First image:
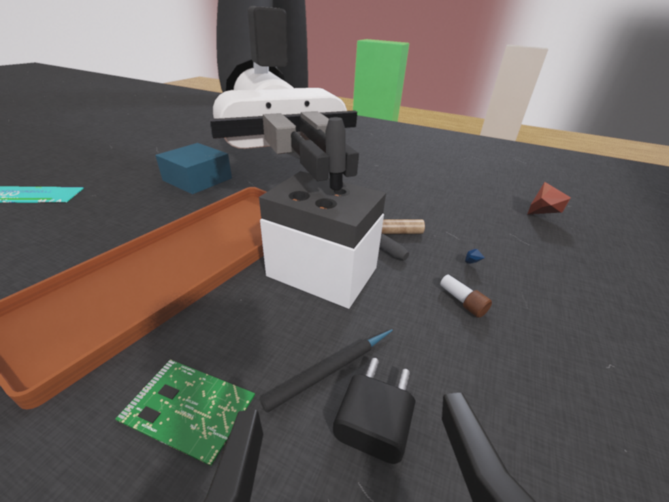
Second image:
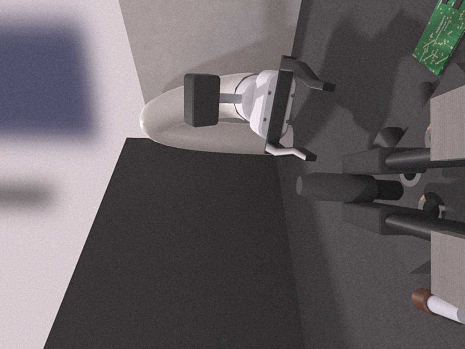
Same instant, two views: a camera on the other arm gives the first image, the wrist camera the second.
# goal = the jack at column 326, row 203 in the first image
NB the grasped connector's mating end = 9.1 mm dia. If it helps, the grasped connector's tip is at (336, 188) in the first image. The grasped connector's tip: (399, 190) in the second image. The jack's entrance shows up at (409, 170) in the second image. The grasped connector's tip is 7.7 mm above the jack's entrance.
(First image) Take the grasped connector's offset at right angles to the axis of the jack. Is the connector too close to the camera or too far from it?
Too far
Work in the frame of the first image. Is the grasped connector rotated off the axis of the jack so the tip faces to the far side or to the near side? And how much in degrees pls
2° to the near side
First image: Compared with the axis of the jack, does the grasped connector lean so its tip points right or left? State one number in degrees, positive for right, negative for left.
3
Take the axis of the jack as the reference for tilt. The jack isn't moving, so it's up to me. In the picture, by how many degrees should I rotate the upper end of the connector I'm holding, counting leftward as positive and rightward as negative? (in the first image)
-3°
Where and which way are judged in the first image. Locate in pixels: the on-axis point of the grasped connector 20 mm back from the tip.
(335, 160)
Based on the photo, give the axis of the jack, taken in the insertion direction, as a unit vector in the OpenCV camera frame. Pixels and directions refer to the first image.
[-0.05, 0.80, 0.59]
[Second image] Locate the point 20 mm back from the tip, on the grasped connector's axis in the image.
(356, 188)
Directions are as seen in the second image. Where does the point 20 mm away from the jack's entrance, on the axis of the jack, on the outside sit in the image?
(367, 169)
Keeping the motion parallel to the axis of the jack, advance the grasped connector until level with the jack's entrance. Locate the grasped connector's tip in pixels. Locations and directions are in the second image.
(415, 191)
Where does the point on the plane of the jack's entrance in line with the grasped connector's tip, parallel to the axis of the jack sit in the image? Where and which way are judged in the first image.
(335, 198)
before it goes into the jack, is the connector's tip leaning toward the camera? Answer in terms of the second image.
no
